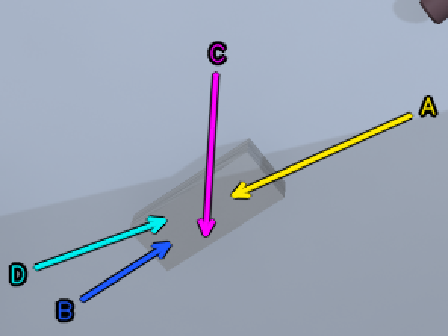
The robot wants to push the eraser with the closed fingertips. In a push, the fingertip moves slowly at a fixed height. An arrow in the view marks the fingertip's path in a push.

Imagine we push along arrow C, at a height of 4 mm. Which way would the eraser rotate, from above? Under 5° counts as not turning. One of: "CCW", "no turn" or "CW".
CW
